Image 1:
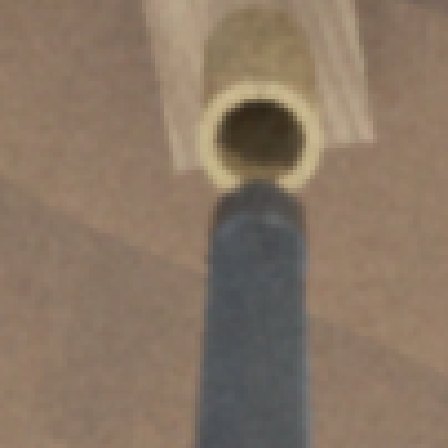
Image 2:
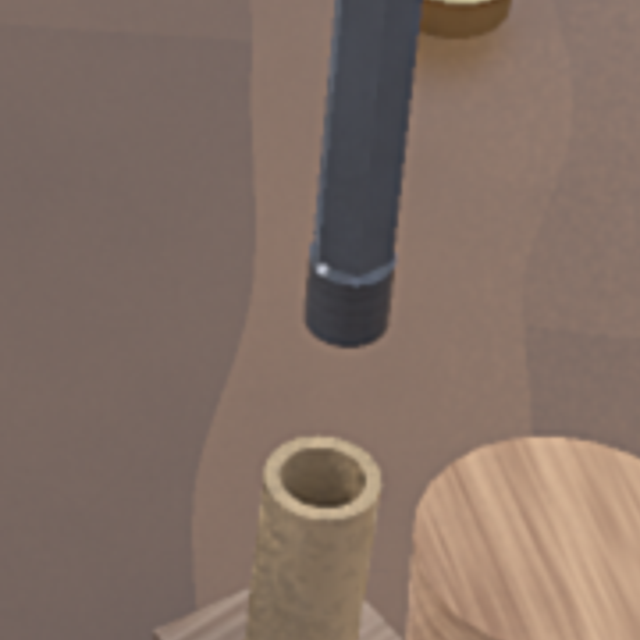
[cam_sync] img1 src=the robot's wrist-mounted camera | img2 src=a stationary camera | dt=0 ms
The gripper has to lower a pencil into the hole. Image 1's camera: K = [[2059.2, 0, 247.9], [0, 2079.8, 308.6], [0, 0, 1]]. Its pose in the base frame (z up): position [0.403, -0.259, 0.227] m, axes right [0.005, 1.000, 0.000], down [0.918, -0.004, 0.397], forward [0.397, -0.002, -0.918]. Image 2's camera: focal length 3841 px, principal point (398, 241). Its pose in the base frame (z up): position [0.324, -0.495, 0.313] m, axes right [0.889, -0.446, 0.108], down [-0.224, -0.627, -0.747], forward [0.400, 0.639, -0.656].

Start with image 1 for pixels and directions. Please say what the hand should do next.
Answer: It's lined up and straight, so guide it straight in.
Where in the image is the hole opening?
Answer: (259, 141)
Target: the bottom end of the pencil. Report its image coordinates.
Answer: (258, 222)
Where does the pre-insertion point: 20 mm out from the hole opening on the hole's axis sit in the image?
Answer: (260, 216)
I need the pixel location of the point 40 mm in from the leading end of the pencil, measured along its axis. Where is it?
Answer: (255, 415)
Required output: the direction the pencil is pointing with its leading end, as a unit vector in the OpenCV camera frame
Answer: [0.01, -0.37, 0.93]
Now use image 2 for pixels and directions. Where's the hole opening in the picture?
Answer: (322, 477)
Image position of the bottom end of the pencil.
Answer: (345, 325)
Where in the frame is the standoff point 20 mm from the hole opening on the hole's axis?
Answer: (342, 333)
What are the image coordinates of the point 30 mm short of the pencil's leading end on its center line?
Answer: (369, 92)
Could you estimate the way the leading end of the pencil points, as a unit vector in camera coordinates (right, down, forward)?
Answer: [-0.08, 0.73, 0.68]
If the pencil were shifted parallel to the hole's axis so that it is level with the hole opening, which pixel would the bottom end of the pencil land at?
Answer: (324, 478)
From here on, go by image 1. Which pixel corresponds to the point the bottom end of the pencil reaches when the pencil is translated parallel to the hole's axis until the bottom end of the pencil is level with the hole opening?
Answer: (257, 142)
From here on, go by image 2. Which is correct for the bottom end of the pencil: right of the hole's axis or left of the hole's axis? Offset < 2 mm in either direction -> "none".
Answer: none
